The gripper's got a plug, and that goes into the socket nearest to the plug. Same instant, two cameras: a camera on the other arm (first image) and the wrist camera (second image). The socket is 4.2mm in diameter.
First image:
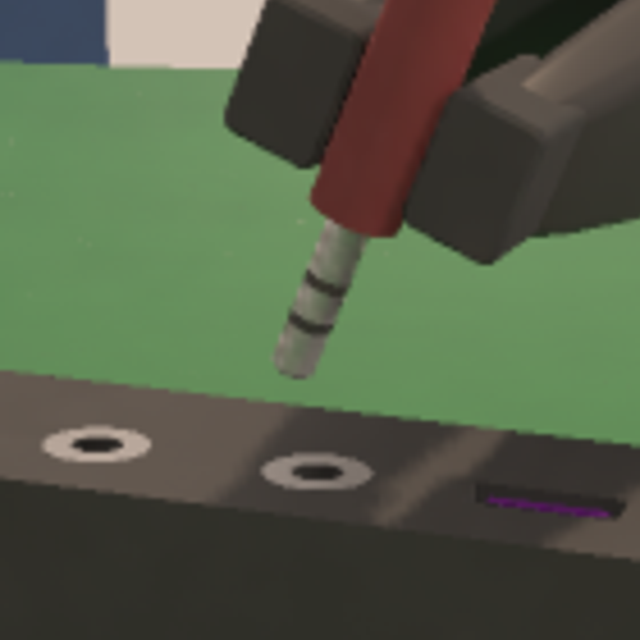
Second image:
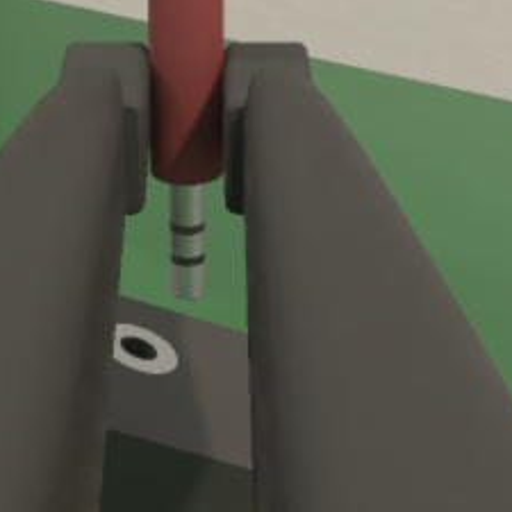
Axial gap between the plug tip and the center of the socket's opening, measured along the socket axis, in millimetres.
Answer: 7.9 mm

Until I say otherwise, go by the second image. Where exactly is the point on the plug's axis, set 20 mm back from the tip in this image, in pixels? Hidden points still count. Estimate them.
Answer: (186, 114)

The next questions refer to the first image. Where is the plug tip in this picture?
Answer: (290, 370)

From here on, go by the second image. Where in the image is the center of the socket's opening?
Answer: (138, 348)

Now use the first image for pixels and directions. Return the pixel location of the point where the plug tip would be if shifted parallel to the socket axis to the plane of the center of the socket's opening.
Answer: (289, 467)

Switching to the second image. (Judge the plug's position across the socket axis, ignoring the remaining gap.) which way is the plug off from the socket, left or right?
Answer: right

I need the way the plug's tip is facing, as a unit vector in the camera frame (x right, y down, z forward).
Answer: [0.00, 0.92, 0.38]

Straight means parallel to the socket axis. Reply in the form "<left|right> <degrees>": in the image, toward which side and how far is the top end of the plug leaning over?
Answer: left 21

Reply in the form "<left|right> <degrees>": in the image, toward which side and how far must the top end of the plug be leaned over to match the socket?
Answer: right 21

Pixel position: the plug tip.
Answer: (187, 295)

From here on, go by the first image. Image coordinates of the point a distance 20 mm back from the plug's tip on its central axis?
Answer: (383, 142)

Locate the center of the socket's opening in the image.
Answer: (317, 472)

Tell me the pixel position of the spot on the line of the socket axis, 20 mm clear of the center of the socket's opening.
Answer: (321, 221)

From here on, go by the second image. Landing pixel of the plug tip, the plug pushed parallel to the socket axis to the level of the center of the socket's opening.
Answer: (160, 357)

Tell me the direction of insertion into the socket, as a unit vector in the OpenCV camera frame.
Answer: [-0.36, 0.86, 0.37]

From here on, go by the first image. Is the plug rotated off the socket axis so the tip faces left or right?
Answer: Left

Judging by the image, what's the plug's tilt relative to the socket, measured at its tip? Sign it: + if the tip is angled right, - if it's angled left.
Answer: -19°
